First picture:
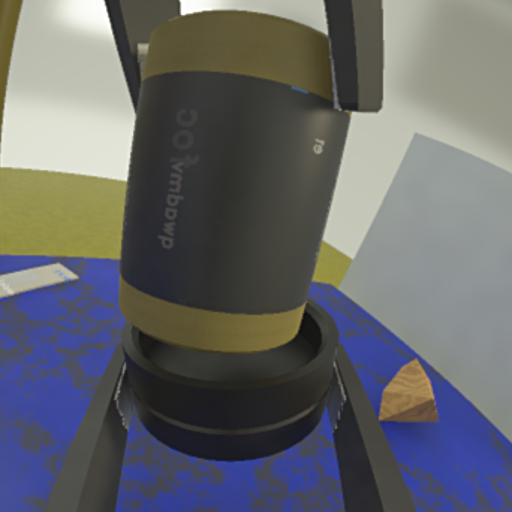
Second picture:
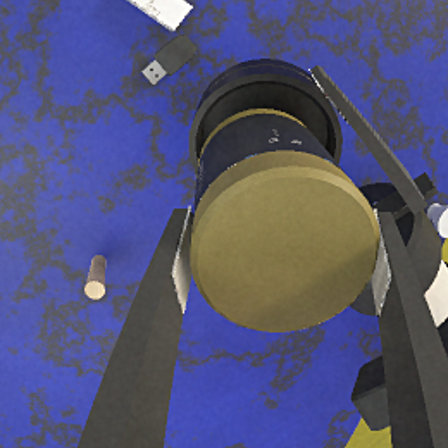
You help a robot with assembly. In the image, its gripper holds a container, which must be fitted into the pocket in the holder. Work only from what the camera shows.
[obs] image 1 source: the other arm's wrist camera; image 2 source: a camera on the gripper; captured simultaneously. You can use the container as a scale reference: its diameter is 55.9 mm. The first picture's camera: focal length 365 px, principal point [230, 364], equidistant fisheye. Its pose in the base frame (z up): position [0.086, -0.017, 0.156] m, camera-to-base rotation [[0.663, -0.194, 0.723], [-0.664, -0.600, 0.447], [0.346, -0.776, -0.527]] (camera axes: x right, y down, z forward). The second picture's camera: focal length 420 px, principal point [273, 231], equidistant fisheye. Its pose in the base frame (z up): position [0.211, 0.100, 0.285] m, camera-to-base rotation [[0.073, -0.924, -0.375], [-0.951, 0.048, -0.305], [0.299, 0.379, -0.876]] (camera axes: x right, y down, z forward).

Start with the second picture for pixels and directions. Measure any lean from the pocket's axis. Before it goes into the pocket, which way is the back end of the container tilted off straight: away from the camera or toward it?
The back end is tilted 9° toward the camera.

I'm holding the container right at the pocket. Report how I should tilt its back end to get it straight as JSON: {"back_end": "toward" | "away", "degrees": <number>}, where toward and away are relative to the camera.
{"back_end": "away", "degrees": 9}

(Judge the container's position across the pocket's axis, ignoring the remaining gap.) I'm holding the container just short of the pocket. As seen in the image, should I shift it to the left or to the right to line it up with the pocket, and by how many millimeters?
To the right, 2.8 mm

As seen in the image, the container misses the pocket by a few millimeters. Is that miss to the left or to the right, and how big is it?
To the left, 2.8 mm

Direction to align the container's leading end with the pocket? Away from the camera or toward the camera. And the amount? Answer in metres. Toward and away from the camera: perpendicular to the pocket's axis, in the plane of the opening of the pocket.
0.0072 m toward

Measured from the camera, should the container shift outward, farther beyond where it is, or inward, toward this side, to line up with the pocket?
Inward
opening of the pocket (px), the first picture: [230, 321]
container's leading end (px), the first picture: [208, 311]
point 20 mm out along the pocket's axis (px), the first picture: [230, 263]
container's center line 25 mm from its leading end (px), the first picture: [221, 232]
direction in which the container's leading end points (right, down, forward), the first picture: [-0.17, 0.84, 0.51]
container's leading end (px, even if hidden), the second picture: [260, 168]
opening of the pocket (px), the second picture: [265, 148]
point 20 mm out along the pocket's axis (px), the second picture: [266, 169]
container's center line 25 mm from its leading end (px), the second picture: [266, 188]
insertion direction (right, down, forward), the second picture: [-0.04, -0.60, 0.80]
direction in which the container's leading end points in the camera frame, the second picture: [-0.13, -0.47, 0.87]
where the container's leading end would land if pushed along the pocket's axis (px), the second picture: [260, 162]
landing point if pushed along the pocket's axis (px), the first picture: [209, 327]

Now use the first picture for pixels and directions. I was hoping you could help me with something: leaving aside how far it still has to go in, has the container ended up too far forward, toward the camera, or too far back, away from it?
forward

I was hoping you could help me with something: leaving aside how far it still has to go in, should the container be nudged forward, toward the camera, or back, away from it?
back
